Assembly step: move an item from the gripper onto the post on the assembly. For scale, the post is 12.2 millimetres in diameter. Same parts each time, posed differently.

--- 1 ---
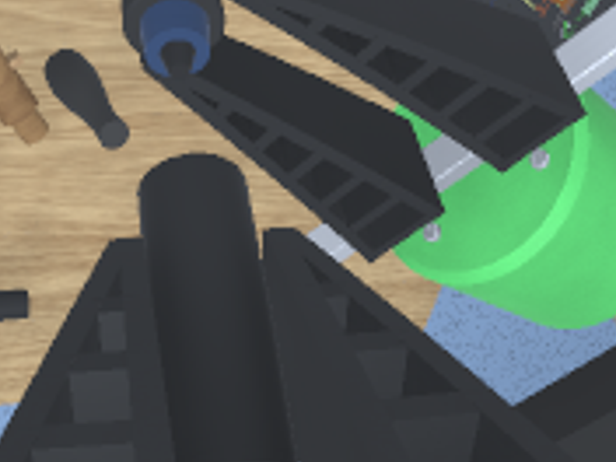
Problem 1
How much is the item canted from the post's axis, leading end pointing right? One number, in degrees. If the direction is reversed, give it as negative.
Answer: -1.6
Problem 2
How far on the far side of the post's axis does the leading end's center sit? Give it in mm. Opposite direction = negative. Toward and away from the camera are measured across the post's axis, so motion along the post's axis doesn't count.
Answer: 1.9

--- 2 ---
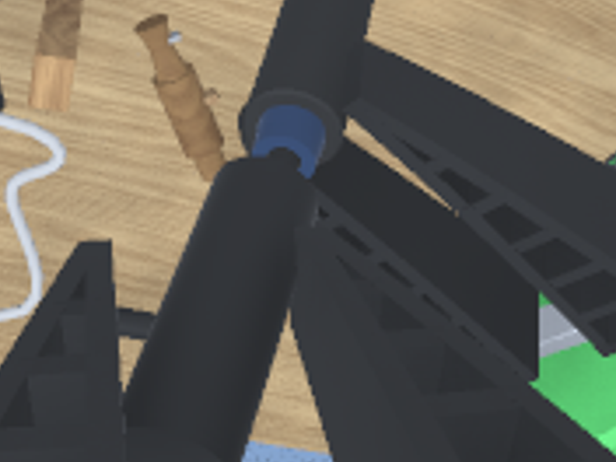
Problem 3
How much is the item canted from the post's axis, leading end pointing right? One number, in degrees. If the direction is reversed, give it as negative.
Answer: 1.6
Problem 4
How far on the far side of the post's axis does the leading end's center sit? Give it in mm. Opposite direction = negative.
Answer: -8.1
